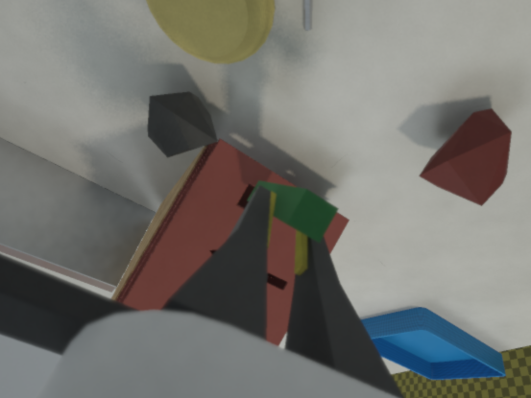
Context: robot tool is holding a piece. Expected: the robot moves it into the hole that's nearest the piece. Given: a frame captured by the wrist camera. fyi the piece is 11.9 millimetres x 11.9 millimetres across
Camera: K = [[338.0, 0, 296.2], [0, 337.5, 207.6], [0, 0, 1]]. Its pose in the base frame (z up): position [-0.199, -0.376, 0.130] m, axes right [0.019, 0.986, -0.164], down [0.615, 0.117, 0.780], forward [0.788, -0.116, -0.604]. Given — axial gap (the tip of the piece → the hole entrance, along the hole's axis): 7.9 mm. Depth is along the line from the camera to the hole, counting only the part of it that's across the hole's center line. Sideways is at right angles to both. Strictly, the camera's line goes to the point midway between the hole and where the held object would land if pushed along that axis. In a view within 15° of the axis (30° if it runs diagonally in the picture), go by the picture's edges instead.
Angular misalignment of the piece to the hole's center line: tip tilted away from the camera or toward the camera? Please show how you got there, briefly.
If it were straight, the piece would be seen about 17° from end-on
It's seen about 12° from end-on
Its back end leans 17 - 12 = 5° toward the camera, so its tip points away from the camera
So: away
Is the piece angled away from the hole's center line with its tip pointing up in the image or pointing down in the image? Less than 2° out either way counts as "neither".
neither
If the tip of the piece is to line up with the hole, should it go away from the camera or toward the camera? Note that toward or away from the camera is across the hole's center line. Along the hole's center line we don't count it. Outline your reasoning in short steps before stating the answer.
Tip at [262, 196], hole at [253, 200]
Gap along the axis ≈ 7.9 mm
Pushed straight in, it lands at [258, 194]
Its miss has a component of 2.0 px away from the camera
Scale that way ≈ 1.79 px/mm
Offset = 2.0 / 1.79 = 1.1 mm
So: toward
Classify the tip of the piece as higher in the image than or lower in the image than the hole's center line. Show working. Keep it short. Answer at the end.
Tip at [262, 196], hole at [253, 200]
Gap along the axis ≈ 7.9 mm
Pushed straight in, it lands at [258, 194]
Its miss has a component of 7.4 px up in the image
Scale that way ≈ 1.85 px/mm
Offset = 7.4 / 1.85 = 4.0 mm
So: higher
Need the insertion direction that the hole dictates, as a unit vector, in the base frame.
[0.62, -0.48, -0.62]
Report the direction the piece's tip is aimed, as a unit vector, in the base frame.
[0.68, -0.40, -0.61]
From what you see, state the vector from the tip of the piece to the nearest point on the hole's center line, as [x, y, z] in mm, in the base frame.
[1.4, -2.3, 3.2]
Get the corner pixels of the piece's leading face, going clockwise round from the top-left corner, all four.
[258, 180], [278, 191], [266, 211], [247, 200]
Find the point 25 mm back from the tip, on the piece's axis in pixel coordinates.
[273, 200]
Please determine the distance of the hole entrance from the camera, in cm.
18.4 cm
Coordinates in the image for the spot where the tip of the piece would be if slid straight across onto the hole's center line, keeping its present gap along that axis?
[257, 202]
